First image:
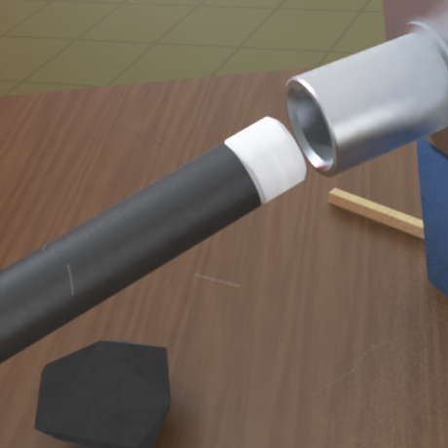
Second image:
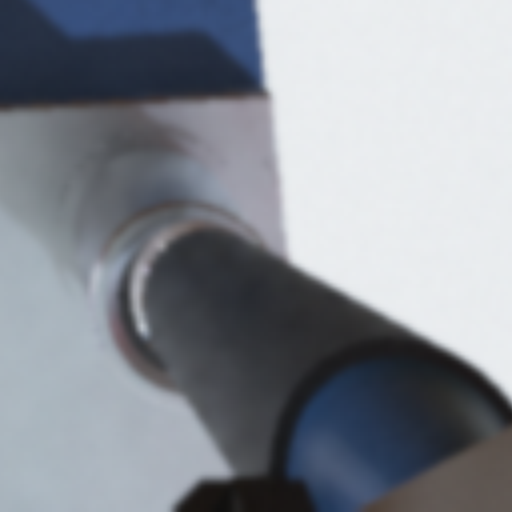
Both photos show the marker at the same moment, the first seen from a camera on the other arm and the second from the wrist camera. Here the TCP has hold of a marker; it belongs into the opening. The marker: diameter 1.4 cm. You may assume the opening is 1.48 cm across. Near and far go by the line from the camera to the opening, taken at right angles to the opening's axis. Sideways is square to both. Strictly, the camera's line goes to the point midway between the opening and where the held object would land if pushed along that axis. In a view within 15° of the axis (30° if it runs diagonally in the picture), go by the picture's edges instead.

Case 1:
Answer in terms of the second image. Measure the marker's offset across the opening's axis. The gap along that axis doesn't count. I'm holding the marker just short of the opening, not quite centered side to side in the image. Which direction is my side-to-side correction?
Leftward.
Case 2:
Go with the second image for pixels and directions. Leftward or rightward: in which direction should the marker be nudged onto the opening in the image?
Leftward
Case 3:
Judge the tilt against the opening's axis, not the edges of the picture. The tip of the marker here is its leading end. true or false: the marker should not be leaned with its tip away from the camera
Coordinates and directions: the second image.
true
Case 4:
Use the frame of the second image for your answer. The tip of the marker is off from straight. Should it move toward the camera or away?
toward
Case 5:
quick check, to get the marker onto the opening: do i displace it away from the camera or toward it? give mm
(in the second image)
away from the camera, 2 mm
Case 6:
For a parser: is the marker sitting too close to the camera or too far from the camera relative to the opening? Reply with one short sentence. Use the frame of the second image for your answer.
It is too close to the camera.
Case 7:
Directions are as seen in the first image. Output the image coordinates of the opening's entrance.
[309, 129]
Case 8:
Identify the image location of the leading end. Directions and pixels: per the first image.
[288, 146]
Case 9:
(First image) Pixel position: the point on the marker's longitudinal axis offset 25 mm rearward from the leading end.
[177, 212]
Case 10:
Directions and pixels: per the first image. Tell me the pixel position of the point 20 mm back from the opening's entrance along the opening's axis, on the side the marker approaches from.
[217, 166]
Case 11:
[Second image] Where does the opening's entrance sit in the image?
[189, 305]
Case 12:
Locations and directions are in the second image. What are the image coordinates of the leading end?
[201, 294]
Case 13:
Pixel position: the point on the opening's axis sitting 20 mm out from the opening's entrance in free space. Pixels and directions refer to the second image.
[220, 371]
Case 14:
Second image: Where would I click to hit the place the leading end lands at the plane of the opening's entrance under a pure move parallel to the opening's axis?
[194, 281]
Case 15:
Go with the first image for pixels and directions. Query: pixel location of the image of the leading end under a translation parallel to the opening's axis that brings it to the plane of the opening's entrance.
[309, 138]
